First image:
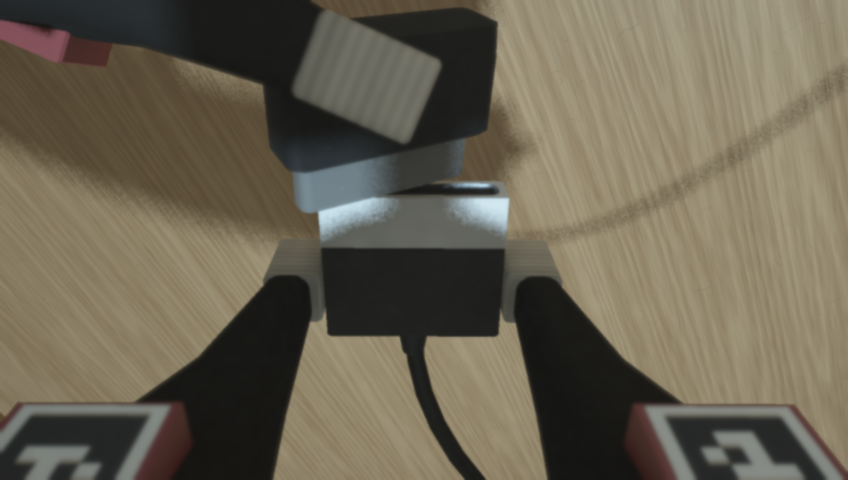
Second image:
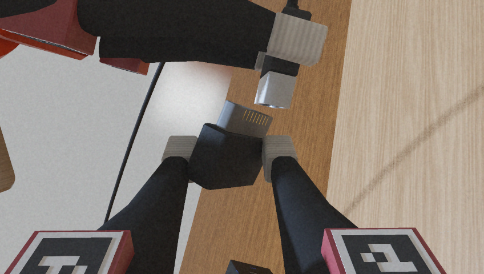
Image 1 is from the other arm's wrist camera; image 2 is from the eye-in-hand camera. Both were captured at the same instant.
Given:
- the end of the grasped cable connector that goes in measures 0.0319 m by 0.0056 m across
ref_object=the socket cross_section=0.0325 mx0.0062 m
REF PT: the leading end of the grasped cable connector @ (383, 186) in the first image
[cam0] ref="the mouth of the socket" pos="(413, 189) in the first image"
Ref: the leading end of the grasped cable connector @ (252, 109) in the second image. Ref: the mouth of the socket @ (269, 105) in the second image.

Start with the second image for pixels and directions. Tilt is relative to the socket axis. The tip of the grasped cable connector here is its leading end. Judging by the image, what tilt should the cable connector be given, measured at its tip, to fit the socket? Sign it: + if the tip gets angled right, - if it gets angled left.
-10°
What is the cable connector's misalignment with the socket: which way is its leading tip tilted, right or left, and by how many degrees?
Right, 10 degrees
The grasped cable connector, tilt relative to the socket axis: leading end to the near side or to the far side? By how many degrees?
2 degrees to the near side
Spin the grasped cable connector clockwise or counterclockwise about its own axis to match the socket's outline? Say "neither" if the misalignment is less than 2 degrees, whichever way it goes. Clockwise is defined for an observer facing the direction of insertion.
clockwise
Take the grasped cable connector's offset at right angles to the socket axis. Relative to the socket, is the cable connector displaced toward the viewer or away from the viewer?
Toward the viewer
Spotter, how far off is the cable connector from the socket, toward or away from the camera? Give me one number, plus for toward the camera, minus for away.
+6.0 mm
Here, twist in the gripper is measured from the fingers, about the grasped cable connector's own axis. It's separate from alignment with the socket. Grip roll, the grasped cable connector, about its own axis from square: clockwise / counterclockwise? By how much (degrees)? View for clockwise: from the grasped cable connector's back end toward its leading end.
31 degrees counterclockwise
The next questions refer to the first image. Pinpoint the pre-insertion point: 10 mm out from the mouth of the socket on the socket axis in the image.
(413, 137)
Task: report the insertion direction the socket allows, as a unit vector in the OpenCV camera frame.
[-0.01, 0.90, 0.44]
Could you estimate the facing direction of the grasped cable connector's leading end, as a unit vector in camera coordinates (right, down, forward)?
[-0.05, 0.81, 0.59]
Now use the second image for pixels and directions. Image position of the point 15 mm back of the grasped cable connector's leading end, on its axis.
(236, 147)
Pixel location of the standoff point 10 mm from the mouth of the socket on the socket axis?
(263, 131)
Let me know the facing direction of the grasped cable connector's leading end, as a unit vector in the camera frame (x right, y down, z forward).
[0.39, -0.91, -0.11]
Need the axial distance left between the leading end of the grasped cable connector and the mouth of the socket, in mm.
2.8
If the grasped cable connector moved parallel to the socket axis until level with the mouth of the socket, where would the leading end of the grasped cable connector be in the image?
(254, 101)
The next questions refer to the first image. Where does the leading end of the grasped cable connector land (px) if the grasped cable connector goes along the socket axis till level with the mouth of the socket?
(383, 201)
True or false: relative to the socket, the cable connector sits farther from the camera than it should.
False
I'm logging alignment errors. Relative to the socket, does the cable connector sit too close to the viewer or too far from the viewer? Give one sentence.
It sits too close to the viewer.
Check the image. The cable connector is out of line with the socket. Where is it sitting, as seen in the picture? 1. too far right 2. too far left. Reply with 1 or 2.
2
